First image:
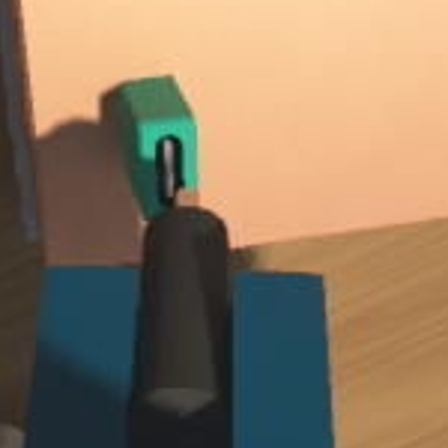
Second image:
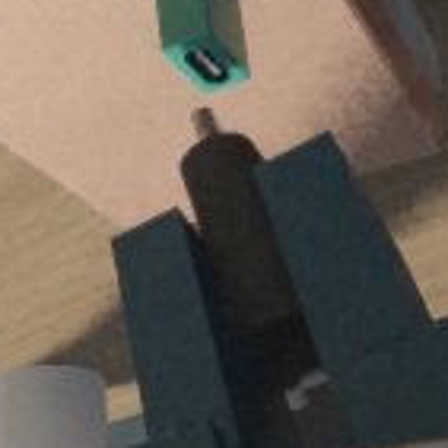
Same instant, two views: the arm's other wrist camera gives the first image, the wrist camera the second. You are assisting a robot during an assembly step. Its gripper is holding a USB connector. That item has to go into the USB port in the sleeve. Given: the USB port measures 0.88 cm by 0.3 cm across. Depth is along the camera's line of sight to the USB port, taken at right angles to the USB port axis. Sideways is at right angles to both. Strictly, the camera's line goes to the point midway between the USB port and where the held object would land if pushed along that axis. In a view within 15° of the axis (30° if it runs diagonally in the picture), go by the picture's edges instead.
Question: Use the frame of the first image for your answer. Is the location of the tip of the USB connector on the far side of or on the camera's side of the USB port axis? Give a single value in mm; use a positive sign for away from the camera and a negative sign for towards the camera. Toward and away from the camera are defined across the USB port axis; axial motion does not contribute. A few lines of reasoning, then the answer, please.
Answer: The first image: tip at (187, 218), USB port at (170, 172)
The second image: tip at (212, 127), USB port at (207, 67)
Let g be the gap along the axis, d the offset away from the first image's camera, and s the offset to the right in the first image
s ≈ -0.3 mm
In the first image it looks 4.9 mm out along the axis: 0.48 g + 0.88 d = 4.9
In the second image it looks 6.7 mm out along the axis: 0.85 g - 0.41 d + 0.33 s = 6.7
Solving: g = 8.5 mm, d = 1.0 mm
Final answer: 1.0
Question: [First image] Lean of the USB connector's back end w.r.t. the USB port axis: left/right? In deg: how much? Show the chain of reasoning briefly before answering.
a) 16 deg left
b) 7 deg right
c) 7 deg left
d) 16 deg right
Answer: Tip at (187, 218)
20 mm back along its center line: (182, 360)
If it were straight, that would be at (235, 328)
The difference has a component of 61.9 px left
At about 11.5 px/mm, that's 61.9 / 11.5 = 5.4 mm
Its back end leans asin(5.4 / 20) = 16° that way, so its tip points right
Final answer: a
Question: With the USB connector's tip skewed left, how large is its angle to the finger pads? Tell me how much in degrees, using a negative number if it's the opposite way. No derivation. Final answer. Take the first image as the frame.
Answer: 0
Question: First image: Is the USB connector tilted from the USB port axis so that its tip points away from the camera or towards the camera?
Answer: Towards
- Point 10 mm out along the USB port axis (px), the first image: (190, 217)
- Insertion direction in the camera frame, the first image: [-0.20, -0.51, 0.84]
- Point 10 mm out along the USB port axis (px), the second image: (217, 142)
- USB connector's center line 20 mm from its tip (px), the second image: (265, 267)
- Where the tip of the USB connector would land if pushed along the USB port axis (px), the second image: (203, 63)
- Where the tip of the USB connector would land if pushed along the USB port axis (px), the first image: (170, 180)
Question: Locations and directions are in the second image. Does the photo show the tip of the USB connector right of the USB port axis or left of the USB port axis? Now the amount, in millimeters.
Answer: 0.3 mm left
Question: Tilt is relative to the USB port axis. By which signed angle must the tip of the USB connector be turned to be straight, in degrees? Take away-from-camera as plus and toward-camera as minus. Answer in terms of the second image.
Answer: -13°
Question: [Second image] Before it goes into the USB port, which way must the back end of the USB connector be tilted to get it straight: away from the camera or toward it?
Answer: The back end must be tilted 13° away from the camera.
